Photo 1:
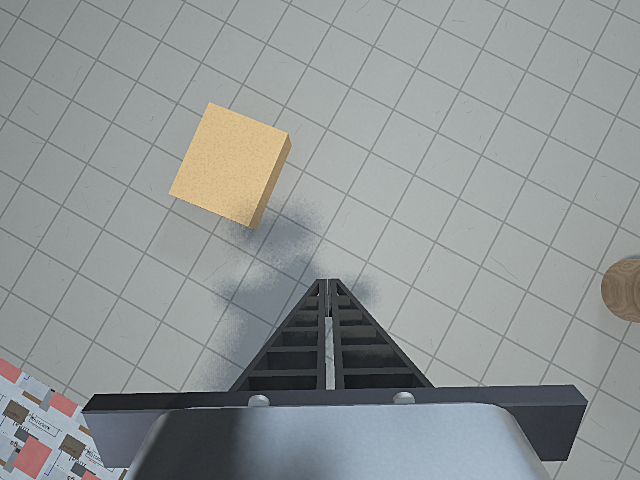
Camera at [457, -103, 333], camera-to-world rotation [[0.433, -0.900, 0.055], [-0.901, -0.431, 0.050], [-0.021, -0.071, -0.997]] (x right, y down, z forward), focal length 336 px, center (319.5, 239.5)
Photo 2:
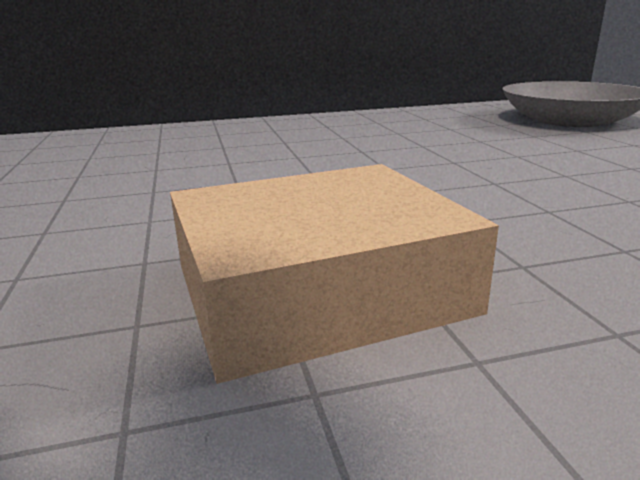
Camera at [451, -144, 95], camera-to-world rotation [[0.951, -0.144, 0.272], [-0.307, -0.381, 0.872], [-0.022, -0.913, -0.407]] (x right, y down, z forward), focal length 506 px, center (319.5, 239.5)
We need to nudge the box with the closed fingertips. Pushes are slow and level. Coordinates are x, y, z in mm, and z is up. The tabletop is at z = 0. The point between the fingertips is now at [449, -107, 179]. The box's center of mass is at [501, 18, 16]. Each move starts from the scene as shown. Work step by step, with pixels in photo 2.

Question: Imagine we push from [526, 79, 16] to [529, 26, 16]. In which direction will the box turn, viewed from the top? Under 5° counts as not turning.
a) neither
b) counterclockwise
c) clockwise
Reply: Center of mass: [318, 249]
Path: [328, 193] to [378, 232]
Looking along the push, its line passes 28 mm left of the center of mass.
Pushing on the left turns it clockwise.
Answer: c

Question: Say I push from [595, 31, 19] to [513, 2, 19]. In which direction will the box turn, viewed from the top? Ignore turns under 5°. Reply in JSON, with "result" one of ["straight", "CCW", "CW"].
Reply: Center of mass: [318, 249]
Path: [512, 200] to [365, 255]
Looking along the push, its line passes 19 mm left of the center of mass.
Pushing on the left turns it clockwise.
Answer: {"result": "CW"}
